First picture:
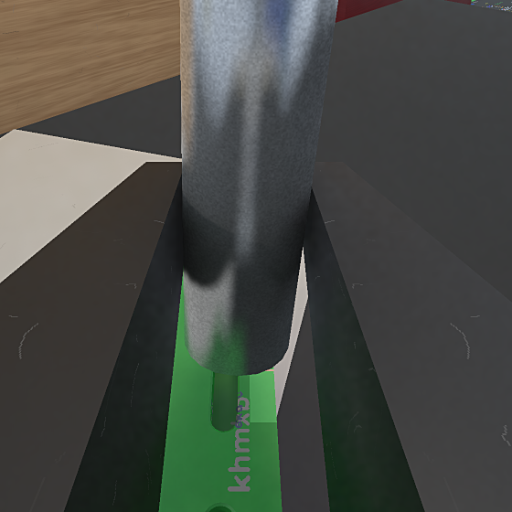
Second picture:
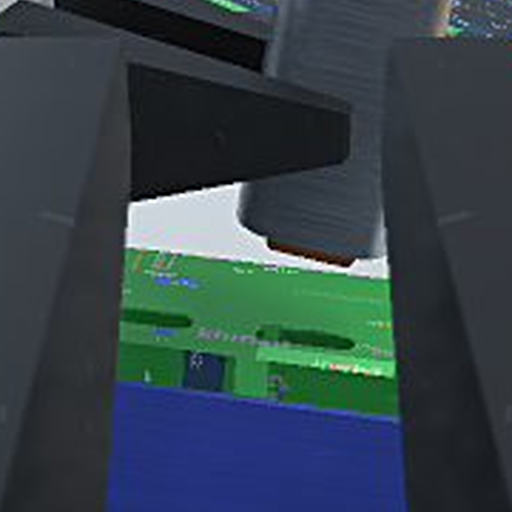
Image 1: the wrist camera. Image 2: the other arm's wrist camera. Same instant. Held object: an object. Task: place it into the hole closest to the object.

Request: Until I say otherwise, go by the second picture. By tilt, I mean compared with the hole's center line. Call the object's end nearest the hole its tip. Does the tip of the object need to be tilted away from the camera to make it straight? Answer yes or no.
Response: no
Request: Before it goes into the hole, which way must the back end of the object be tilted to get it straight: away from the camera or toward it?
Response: The back end must be tilted 3.9° away from the camera.
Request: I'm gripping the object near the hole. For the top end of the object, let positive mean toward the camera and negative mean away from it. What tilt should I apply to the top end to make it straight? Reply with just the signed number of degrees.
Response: -3.9
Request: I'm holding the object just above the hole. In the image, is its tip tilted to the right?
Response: No
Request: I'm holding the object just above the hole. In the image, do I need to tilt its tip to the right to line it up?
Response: Yes
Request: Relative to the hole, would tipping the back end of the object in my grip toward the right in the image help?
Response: No
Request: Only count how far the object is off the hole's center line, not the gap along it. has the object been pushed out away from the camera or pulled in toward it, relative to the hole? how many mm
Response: pulled in toward the camera, 3 mm
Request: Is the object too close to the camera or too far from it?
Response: Too close
